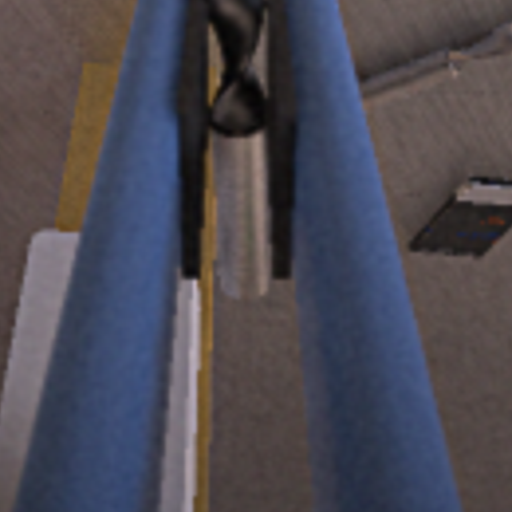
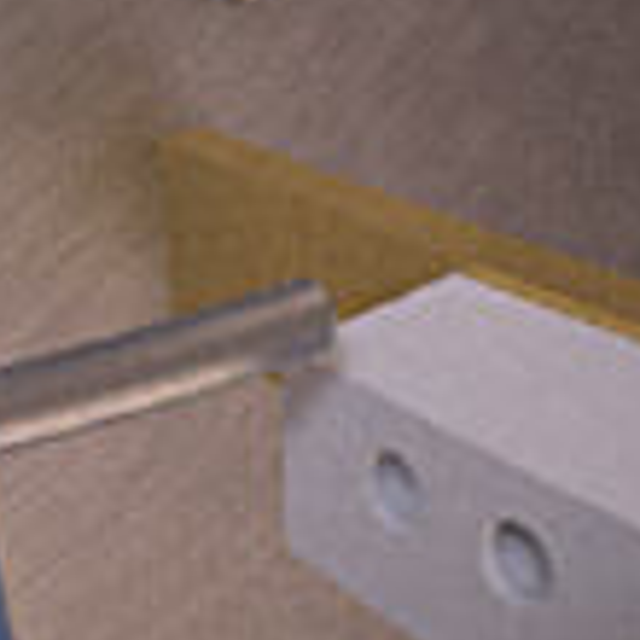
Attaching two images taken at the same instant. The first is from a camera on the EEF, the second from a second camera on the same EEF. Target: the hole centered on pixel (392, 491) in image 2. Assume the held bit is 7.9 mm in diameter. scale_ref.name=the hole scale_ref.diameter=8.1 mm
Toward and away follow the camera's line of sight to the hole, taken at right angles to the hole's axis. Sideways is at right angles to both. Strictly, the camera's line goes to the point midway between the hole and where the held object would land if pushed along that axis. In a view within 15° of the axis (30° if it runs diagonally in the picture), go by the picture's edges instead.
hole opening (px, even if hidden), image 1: (122,327)
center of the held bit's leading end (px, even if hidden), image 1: (245,284)
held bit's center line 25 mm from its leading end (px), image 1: (240,185)
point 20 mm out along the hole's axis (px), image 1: (108,269)
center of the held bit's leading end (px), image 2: (320,312)
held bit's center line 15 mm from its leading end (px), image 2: (179,358)
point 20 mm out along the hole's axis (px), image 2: (222,572)
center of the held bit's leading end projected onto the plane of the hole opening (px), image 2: (345,301)
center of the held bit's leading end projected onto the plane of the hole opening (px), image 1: (245,292)

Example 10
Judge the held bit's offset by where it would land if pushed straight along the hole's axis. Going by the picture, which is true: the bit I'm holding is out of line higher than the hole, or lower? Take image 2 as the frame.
higher

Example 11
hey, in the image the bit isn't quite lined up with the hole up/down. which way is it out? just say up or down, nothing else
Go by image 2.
up

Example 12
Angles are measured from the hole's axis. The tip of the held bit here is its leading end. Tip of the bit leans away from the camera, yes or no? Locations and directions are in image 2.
No

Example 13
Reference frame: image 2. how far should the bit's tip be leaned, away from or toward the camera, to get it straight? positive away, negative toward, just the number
+7°

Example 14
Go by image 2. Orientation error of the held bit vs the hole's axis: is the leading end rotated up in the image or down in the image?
down

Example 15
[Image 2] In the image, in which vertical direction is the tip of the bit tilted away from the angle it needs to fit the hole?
Down
